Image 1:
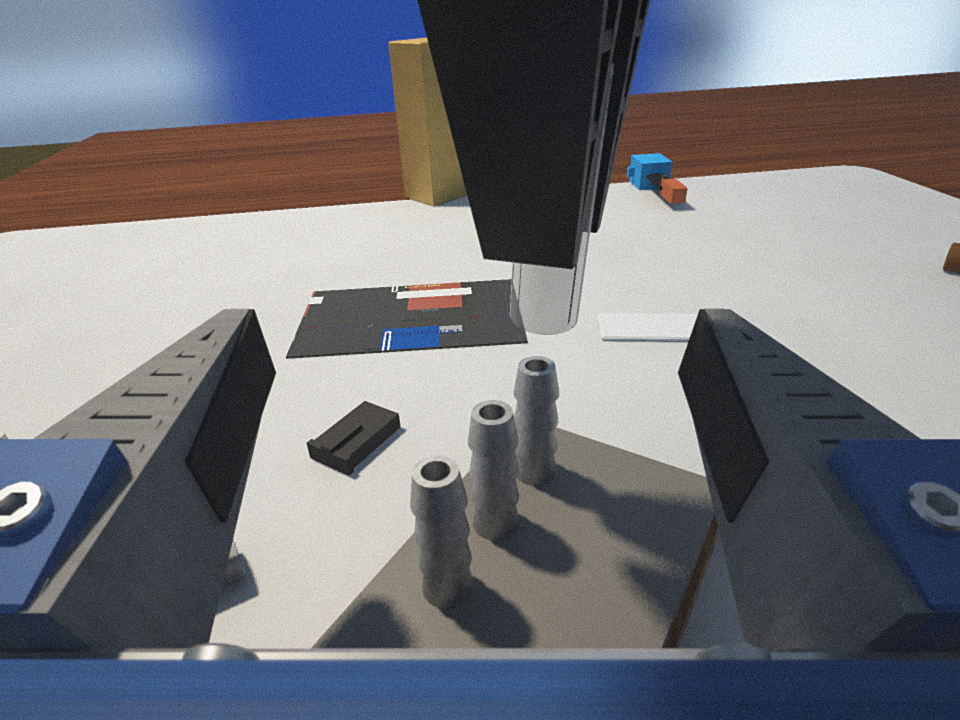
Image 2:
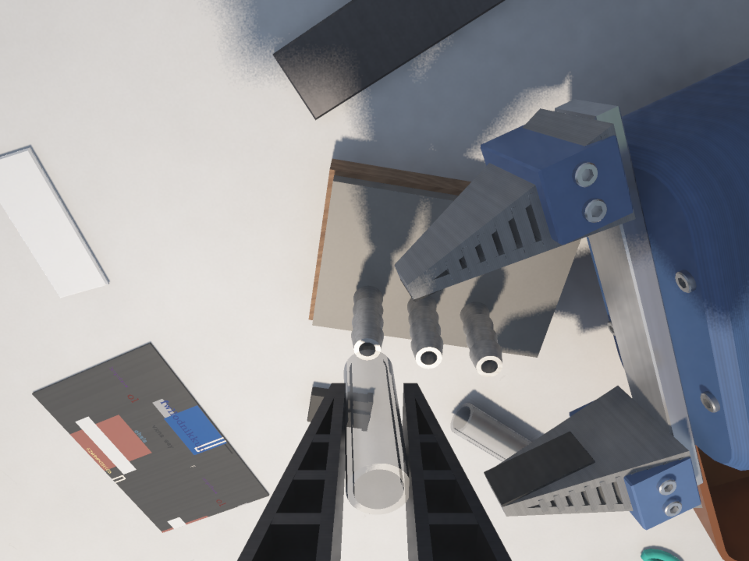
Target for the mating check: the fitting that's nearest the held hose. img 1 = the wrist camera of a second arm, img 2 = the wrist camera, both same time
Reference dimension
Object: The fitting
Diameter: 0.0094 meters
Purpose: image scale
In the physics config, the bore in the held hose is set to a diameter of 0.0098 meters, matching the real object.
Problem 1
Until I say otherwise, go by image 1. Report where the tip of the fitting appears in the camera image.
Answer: (536,365)
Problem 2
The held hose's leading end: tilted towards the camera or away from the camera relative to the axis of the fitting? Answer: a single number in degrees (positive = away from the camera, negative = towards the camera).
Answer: 4
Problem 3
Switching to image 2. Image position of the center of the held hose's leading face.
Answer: (368,370)
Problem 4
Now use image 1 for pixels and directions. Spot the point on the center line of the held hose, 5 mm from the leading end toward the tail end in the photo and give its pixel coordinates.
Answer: (545,293)
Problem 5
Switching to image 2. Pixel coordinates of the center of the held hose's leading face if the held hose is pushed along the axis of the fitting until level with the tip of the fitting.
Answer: (368,345)
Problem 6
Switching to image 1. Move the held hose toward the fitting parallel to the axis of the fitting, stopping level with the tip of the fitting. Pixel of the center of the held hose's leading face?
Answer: (542,367)
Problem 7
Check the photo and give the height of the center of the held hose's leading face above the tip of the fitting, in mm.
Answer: 11 mm
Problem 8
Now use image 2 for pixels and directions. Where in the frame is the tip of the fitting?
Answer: (367,349)
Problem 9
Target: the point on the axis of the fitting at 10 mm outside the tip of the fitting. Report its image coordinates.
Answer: (366,371)
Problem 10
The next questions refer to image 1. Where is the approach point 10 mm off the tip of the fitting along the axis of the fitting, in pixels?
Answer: (537,320)
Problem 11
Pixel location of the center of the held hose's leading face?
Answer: (543,316)
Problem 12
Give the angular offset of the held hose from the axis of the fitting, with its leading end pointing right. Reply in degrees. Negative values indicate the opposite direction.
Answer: -4
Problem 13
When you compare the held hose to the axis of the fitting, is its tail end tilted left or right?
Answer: Right
